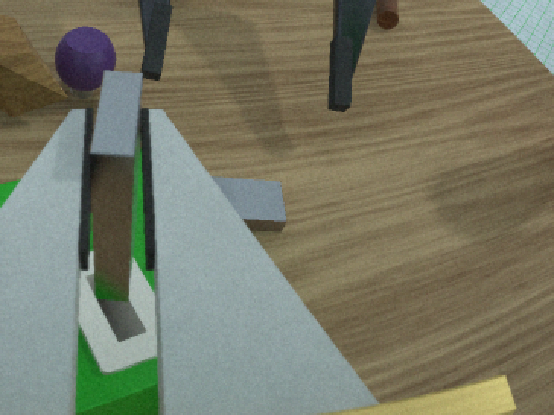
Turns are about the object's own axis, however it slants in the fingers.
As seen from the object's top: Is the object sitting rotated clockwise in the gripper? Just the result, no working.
Yes

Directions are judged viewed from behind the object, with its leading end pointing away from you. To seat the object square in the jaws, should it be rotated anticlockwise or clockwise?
Anticlockwise

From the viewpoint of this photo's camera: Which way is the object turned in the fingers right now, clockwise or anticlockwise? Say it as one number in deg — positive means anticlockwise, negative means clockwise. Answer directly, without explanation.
-6
